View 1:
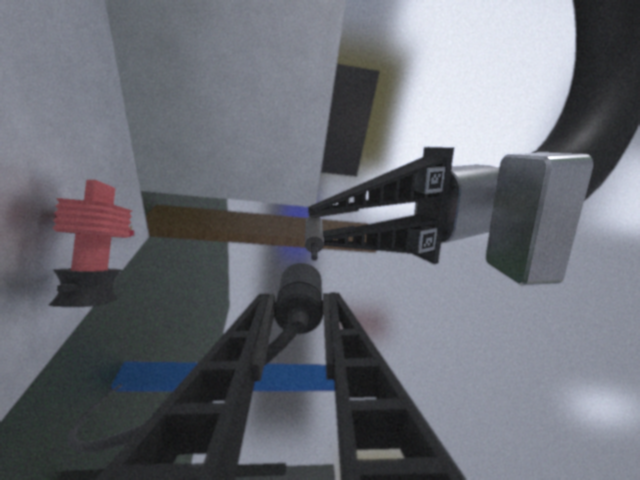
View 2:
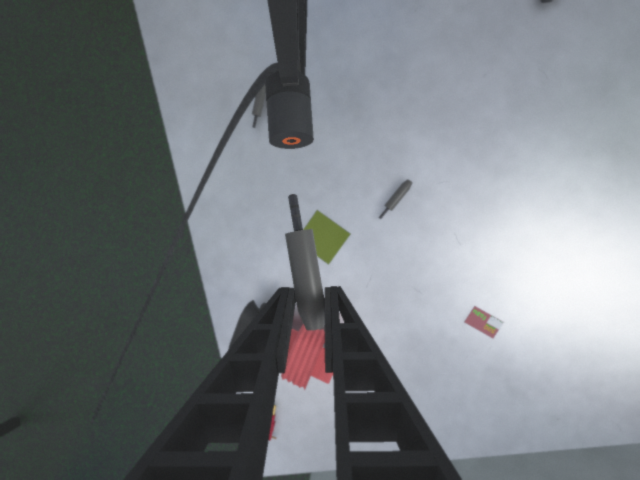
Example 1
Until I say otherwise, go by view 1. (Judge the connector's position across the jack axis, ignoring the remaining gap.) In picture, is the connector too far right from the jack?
Yes

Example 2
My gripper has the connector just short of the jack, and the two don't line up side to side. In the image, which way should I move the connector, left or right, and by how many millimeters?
Left, 5.6 mm

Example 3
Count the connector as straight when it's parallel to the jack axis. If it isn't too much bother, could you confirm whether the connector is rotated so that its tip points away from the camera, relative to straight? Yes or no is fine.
Yes

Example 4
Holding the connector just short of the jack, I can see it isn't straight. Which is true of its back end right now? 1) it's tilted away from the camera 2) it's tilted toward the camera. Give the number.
2

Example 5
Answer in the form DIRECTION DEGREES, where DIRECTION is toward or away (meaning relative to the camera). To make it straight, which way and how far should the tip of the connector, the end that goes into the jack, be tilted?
toward 5.6
